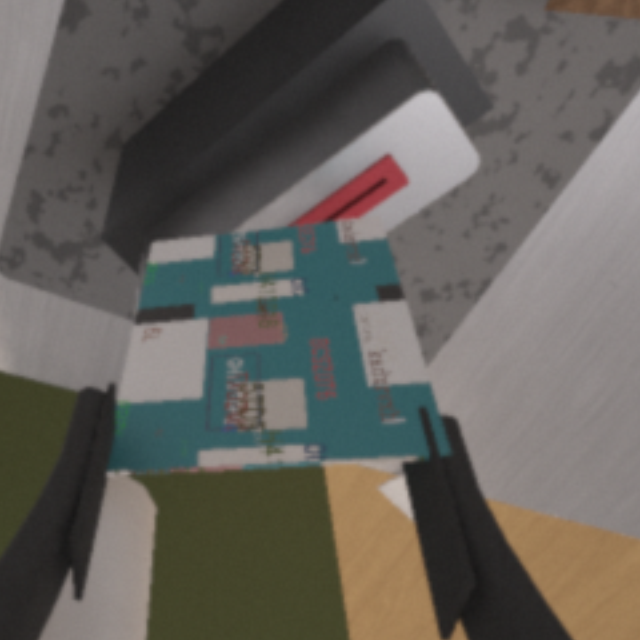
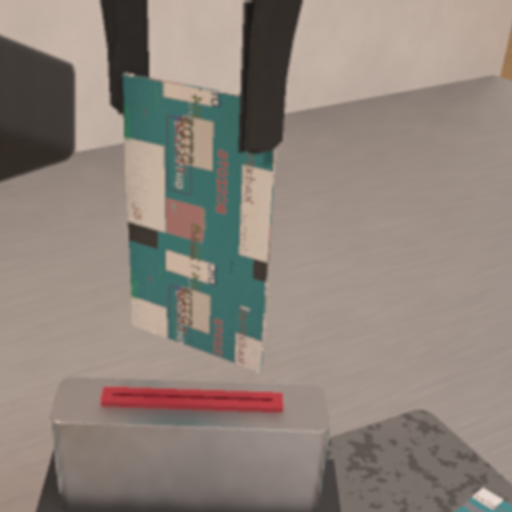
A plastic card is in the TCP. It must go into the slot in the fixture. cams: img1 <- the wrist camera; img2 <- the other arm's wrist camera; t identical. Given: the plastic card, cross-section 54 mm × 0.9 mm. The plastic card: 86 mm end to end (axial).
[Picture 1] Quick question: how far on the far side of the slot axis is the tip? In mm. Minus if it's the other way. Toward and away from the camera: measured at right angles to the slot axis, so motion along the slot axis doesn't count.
-11.4
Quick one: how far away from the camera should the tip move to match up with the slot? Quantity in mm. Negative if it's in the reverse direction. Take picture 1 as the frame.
11.4
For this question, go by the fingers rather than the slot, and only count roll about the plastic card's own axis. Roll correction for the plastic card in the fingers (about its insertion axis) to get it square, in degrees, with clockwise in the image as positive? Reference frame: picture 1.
11°
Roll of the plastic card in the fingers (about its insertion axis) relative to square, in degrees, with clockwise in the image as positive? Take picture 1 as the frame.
-11°
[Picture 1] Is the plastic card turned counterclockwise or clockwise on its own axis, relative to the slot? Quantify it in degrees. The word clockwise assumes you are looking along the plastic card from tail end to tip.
clockwise, 33°
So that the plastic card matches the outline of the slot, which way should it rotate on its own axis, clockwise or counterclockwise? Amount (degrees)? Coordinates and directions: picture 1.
counterclockwise, 33°
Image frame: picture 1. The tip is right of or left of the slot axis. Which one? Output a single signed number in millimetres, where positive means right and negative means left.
-6.5
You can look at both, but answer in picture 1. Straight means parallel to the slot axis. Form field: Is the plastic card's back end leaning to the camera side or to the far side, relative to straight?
The back end leans 2° to the camera side.
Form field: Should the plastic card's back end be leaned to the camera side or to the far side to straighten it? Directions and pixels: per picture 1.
The back end should be leaned 2° to the far side.
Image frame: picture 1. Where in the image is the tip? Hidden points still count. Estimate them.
(262, 230)
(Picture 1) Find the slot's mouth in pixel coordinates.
(291, 246)
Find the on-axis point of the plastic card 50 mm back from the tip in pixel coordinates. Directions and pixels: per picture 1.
(265, 342)
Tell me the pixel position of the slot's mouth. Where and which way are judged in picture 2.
(192, 397)
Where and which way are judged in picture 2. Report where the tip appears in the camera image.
(194, 347)
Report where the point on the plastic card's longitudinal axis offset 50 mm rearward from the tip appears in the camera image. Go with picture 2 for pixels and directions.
(195, 208)
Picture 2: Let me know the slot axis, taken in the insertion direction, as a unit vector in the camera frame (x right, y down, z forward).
[-0.01, 0.79, 0.61]
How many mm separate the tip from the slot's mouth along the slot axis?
11.3 mm
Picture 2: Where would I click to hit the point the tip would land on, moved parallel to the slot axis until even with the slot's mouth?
(193, 374)
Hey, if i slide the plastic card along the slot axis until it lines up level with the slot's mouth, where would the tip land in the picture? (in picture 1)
(260, 210)
